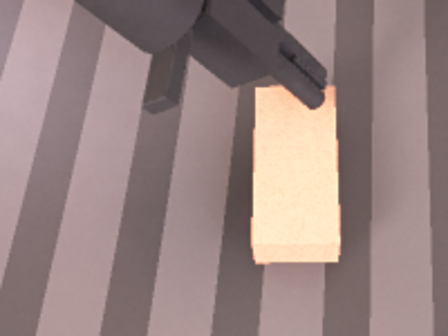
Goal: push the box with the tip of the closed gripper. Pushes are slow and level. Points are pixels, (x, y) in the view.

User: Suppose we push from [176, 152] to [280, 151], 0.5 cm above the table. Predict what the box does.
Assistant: It slides, and turns clockwise by about 15° (seen from above).
